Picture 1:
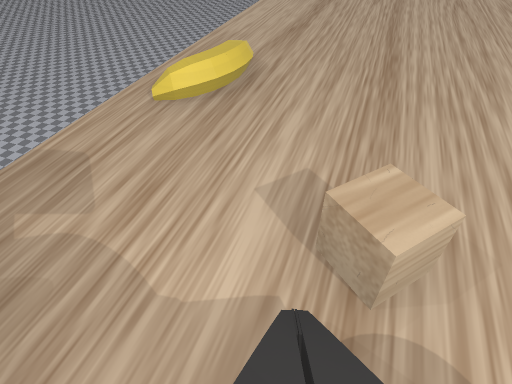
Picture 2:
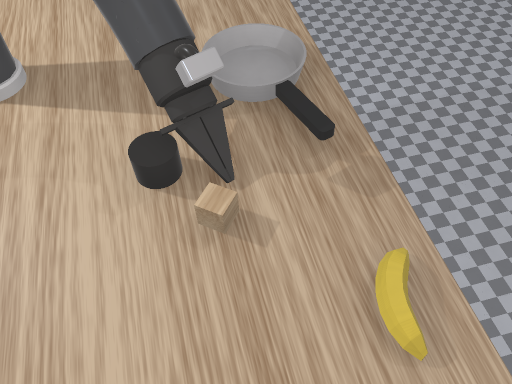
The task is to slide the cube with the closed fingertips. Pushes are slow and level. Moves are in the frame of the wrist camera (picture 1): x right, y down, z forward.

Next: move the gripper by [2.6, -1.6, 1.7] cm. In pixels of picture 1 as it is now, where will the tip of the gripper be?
[355, 261]

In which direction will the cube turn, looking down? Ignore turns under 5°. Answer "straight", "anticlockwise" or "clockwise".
straight

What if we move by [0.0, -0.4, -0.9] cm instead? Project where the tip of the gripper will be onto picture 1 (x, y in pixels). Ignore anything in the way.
[297, 317]

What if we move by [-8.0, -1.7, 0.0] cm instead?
[60, 270]
